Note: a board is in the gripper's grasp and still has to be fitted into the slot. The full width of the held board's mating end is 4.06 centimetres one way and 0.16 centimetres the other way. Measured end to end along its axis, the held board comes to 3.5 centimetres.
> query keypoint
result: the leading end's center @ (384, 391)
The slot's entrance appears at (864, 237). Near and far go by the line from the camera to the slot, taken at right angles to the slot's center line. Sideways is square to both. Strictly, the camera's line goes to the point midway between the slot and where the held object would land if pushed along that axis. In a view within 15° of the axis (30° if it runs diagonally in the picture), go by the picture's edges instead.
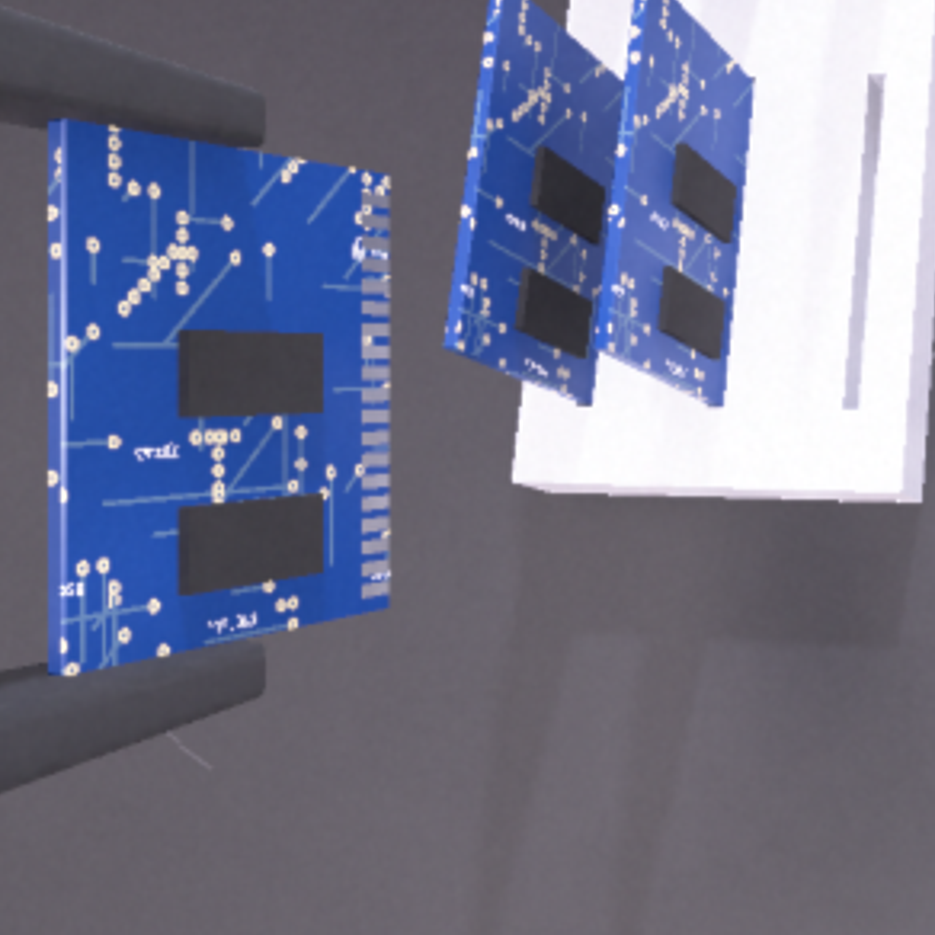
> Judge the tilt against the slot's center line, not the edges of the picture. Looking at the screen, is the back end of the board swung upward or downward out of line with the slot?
downward
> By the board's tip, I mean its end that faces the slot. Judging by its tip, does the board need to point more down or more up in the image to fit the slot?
down
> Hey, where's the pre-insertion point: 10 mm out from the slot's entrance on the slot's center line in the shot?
(837, 211)
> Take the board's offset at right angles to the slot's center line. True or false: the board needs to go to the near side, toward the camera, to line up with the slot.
True
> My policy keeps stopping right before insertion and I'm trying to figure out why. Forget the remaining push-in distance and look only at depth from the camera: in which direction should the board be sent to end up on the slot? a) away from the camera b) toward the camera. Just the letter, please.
b
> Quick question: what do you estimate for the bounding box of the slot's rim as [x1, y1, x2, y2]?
[841, 72, 886, 410]
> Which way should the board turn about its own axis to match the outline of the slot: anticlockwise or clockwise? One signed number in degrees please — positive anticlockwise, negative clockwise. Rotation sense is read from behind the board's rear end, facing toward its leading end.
0
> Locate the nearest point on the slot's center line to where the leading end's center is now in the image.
(734, 111)
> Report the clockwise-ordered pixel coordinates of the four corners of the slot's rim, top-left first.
(868, 73), (886, 72), (860, 410), (841, 410)
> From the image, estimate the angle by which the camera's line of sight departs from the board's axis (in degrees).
39°
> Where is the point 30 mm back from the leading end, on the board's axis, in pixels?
(115, 396)
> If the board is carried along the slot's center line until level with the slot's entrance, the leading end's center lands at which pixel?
(585, 459)
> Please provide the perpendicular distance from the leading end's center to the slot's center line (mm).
42.2 mm
